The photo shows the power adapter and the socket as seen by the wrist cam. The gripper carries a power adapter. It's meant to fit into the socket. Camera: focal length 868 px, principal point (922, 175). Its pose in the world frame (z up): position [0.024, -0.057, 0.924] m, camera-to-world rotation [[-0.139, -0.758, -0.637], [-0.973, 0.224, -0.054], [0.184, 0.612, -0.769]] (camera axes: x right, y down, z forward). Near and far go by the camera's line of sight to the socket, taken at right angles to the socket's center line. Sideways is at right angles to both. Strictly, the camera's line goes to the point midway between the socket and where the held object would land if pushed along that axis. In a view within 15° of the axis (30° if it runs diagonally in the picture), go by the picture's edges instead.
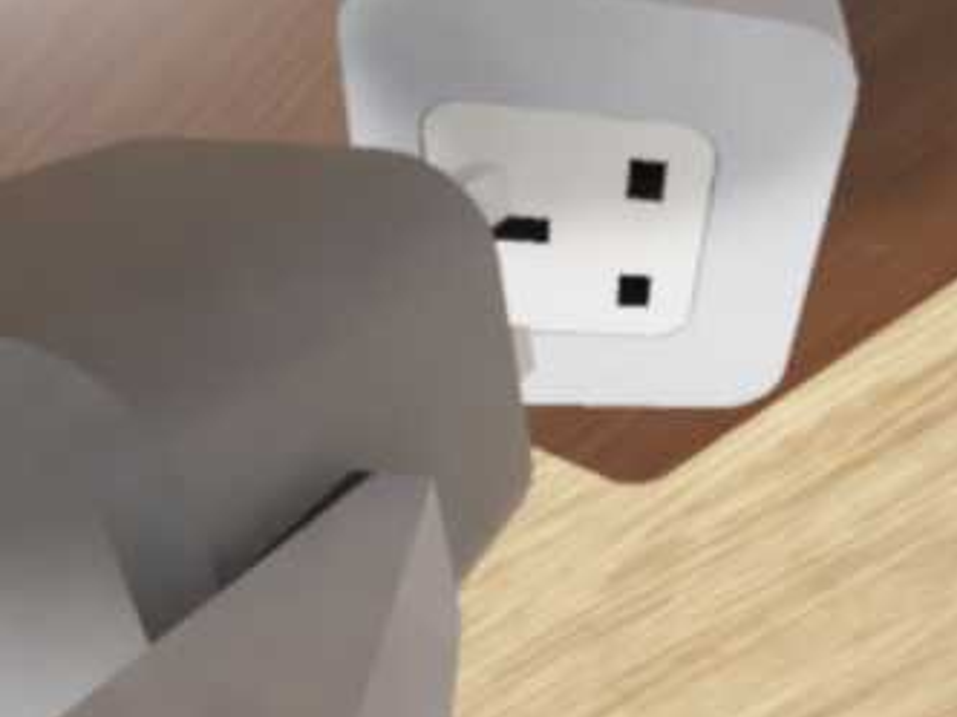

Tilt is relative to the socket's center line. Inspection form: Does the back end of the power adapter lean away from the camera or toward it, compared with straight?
The back end leans 11° toward the camera.
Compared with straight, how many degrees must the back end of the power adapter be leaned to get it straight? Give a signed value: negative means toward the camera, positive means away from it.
+11°
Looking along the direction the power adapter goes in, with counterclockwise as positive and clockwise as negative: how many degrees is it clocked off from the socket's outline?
14°
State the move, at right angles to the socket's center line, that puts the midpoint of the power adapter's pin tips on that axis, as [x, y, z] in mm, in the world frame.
[-9.4, -12.0, 0.0]
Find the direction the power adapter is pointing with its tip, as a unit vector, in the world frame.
[-0.36, -0.21, -0.91]
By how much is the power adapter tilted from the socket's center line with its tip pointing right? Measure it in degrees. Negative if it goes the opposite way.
22
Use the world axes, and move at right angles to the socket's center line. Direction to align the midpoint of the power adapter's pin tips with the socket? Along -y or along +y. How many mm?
12.0 mm -y
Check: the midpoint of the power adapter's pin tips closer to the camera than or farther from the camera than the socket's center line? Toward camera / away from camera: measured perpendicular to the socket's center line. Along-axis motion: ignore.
Closer
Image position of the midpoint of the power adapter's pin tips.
(436, 263)
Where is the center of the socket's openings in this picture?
(571, 233)
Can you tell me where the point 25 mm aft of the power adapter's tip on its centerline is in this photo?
(282, 370)
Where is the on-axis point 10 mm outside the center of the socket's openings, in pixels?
(562, 282)
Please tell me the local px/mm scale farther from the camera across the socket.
5.2
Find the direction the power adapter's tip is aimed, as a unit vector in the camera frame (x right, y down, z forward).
[0.09, -0.34, 0.94]
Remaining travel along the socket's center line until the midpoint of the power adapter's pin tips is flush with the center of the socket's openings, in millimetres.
11.8 mm
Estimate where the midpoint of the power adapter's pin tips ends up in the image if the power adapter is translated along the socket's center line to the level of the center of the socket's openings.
(457, 204)
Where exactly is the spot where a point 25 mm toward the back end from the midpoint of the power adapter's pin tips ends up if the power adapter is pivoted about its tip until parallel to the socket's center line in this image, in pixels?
(377, 427)
